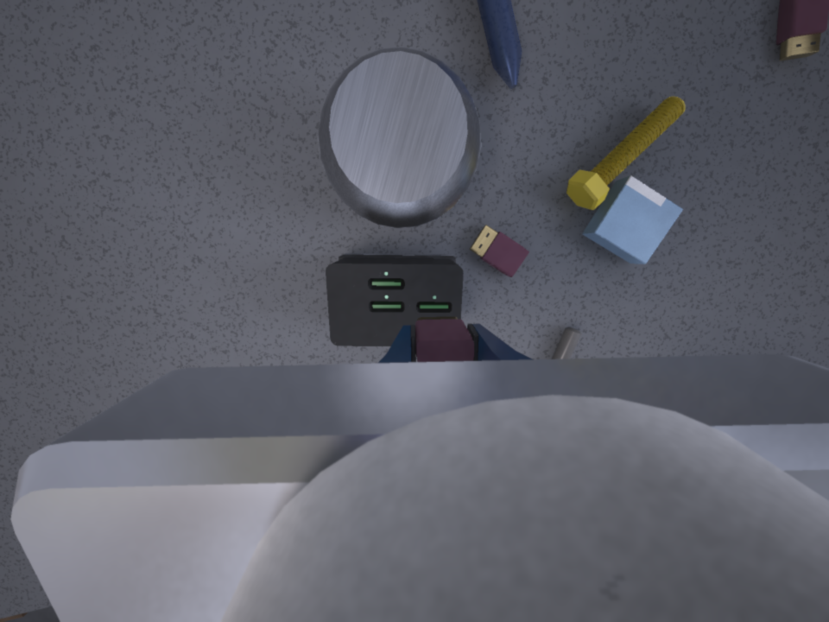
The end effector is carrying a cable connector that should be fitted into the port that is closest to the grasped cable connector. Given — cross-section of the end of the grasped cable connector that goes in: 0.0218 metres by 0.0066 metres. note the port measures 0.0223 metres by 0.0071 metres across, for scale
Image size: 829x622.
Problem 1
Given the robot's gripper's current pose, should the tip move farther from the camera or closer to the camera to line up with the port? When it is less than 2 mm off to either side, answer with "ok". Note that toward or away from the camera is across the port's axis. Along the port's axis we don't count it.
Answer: ok
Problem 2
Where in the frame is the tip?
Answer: x=437, y=322
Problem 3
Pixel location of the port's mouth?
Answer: x=434, y=307
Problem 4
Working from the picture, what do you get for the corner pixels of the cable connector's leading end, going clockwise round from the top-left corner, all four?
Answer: x=416, y=317, x=458, y=316, x=457, y=328, x=417, y=328
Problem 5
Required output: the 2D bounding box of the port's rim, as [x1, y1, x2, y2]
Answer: [416, 301, 452, 312]
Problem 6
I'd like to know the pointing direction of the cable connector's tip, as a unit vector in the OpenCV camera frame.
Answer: [-0.01, -0.27, 0.96]
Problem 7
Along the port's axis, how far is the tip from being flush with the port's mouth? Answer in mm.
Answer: 28 mm
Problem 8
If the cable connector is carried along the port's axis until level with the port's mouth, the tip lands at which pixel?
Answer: x=433, y=308
